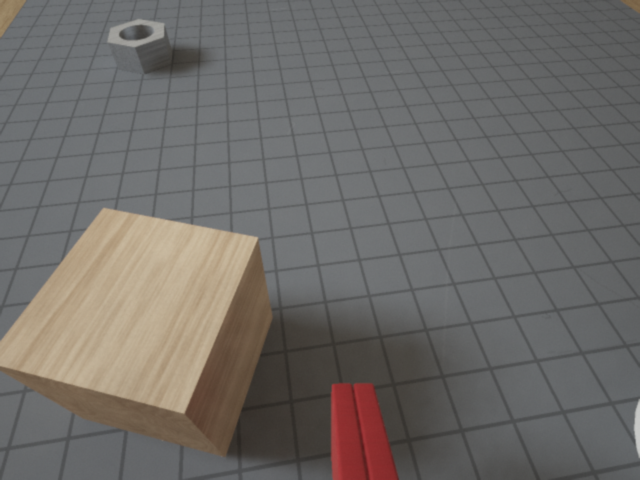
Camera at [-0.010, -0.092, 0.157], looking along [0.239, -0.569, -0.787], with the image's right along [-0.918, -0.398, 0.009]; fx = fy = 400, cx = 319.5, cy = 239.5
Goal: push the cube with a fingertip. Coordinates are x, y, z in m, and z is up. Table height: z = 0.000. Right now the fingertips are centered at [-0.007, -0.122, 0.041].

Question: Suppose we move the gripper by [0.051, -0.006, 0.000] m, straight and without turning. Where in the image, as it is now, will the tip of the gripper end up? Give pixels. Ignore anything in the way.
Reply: [204, 329]

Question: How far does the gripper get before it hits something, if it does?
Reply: About 0.036 m

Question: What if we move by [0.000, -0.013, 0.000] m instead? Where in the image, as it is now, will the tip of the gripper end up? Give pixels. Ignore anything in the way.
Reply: [367, 374]
